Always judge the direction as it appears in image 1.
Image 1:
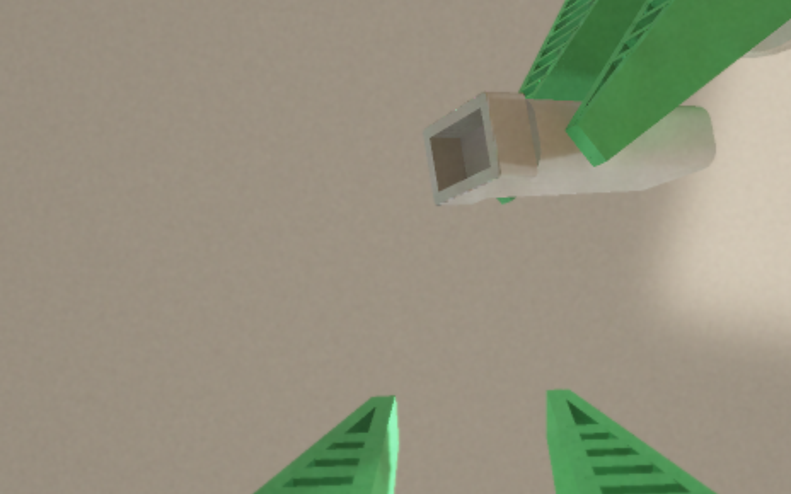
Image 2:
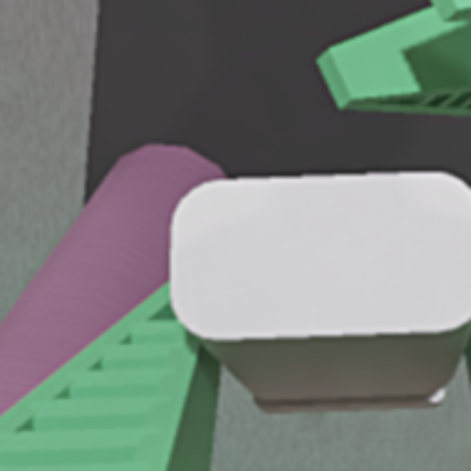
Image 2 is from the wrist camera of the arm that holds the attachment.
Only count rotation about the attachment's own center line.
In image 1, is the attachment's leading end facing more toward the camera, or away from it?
toward
